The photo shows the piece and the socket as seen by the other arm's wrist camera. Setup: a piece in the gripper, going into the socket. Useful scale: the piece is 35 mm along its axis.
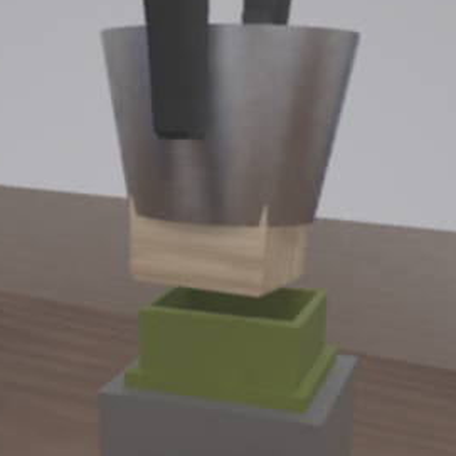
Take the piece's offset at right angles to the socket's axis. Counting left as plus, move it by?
-3.0 mm
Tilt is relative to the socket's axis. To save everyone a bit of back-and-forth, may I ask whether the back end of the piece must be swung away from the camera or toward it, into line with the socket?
Toward
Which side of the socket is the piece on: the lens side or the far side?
the lens side
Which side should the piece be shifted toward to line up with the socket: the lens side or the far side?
the far side
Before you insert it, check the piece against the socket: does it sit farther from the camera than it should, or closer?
Closer
